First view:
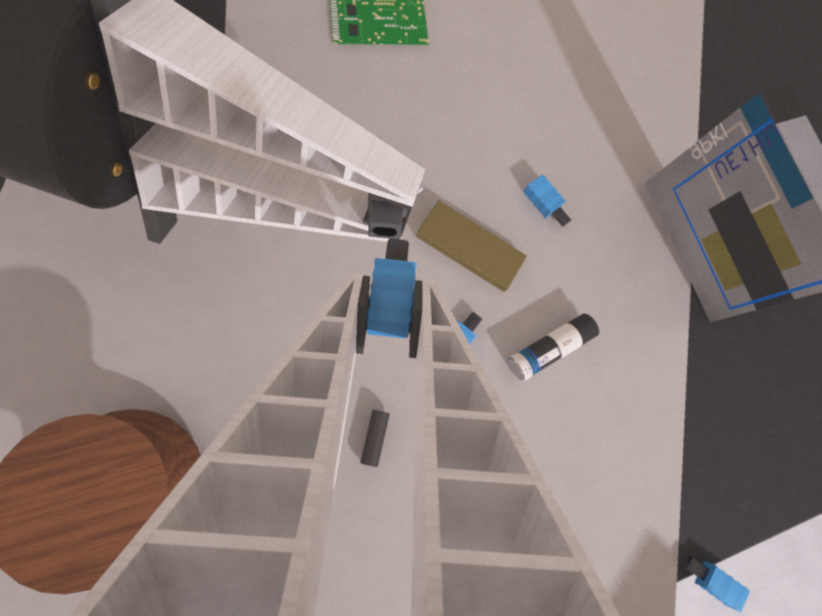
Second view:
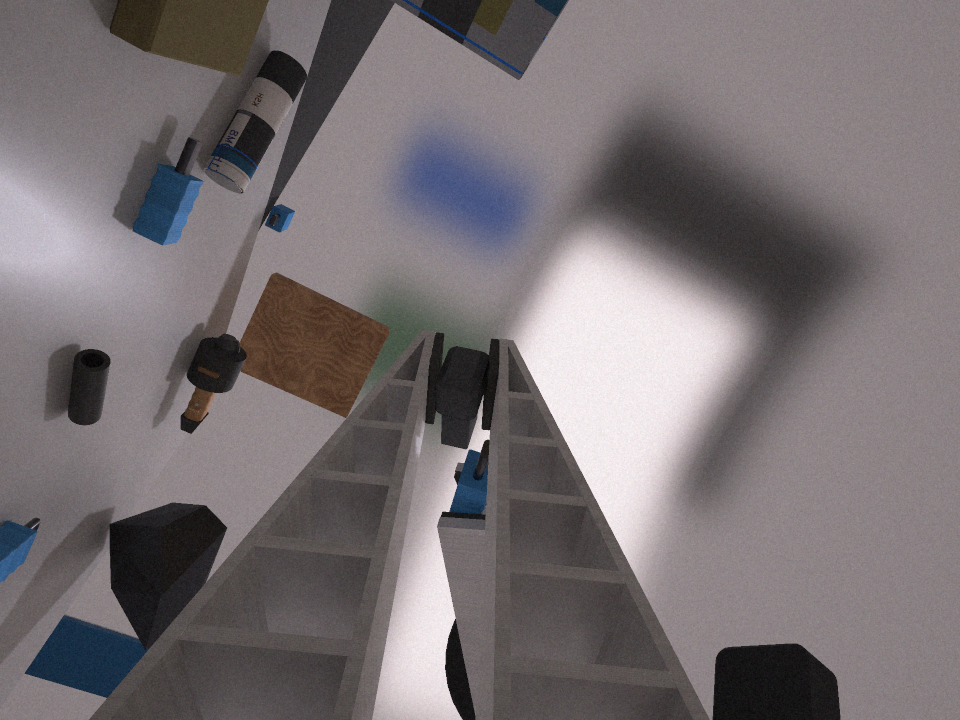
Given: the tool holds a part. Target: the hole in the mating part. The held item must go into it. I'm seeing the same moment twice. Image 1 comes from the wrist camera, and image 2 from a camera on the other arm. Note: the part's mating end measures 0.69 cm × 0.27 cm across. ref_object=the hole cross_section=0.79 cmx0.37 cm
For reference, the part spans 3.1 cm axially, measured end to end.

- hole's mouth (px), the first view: (384, 231)
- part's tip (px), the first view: (398, 241)
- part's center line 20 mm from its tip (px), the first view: (391, 296)
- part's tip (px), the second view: (487, 448)
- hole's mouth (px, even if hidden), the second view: (459, 431)
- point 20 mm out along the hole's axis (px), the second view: (456, 477)
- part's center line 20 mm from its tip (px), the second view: (472, 489)
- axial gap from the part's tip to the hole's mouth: 10.9 mm
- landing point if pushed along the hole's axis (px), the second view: (490, 422)
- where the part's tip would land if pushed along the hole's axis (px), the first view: (400, 217)

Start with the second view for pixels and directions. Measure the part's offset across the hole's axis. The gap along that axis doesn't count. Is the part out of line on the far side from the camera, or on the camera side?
On the far side from the camera, 3.7 mm.

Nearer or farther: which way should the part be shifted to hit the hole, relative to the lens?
Nearer

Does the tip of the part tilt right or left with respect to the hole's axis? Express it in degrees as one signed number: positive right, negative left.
8

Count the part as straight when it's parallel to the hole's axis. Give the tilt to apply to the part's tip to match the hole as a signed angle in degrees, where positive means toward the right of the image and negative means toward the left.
-8°

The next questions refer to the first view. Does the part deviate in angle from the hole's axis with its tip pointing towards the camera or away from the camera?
towards

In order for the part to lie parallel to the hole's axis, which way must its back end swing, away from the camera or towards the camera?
towards
